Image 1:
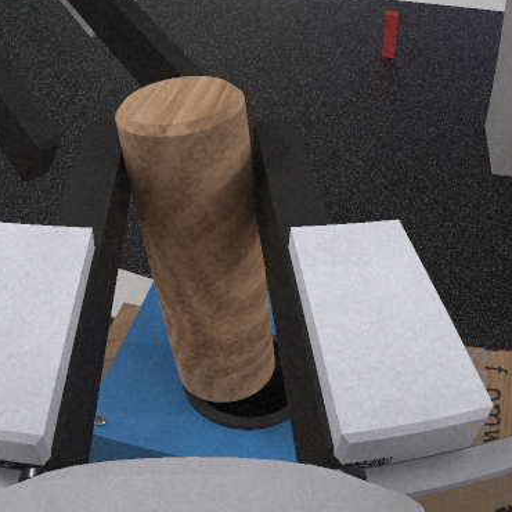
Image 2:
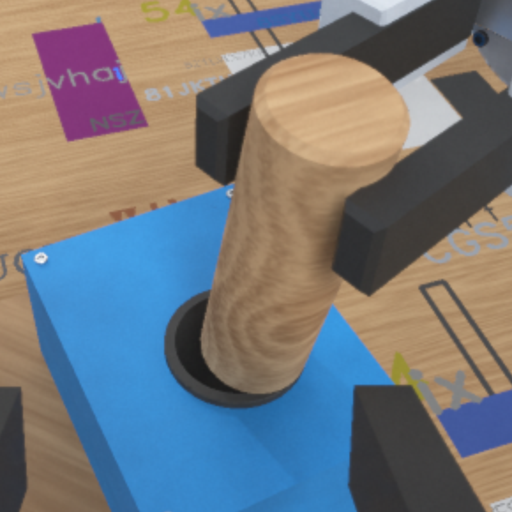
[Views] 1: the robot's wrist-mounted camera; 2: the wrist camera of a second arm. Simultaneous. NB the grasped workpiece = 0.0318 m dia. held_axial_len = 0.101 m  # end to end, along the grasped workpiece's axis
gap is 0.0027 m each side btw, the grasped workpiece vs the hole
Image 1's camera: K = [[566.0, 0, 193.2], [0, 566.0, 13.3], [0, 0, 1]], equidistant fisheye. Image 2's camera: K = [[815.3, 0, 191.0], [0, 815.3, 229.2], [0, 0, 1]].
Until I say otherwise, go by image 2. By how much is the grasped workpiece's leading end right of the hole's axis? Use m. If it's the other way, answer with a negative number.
0.0054
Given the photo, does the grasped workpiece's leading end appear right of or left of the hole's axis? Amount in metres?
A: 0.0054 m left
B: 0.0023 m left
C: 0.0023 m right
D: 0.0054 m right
D
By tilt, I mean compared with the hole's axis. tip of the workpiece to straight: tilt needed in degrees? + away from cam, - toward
-6°
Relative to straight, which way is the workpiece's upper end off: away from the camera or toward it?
Its upper end is off toward the camera.
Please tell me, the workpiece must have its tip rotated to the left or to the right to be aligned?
To the right.
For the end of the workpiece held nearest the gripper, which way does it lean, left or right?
right
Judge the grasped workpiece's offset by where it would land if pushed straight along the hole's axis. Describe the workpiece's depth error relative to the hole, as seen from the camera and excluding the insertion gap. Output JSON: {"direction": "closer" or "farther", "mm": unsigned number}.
{"direction": "closer", "mm": 4.6}
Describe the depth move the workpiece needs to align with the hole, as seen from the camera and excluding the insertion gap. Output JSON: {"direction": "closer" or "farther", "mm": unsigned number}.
{"direction": "farther", "mm": 4.6}
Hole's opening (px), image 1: (247, 374)
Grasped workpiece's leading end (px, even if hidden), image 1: (227, 368)
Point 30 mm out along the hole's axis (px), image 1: (253, 316)
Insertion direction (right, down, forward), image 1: [0.00, 0.96, 0.27]
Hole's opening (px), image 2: (235, 340)
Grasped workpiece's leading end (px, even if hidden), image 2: (253, 347)
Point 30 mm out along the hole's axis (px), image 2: (241, 277)
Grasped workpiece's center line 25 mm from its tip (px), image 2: (267, 303)
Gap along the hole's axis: 0.0038 m
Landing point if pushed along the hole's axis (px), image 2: (252, 355)
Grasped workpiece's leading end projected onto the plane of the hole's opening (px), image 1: (226, 375)
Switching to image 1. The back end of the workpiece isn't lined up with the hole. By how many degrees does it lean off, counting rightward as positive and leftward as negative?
-8°
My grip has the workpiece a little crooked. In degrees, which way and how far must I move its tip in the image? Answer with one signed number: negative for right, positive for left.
8°
